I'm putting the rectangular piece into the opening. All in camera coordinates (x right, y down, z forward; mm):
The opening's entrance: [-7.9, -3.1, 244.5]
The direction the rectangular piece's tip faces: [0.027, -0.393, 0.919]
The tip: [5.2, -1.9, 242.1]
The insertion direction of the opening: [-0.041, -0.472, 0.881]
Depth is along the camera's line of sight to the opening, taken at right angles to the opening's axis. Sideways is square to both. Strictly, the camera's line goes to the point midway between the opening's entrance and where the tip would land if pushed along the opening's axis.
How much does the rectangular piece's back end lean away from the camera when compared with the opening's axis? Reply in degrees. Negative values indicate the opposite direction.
-5
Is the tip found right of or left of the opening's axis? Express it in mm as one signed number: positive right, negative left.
13
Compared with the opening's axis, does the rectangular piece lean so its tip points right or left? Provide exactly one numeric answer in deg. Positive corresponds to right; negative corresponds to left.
4
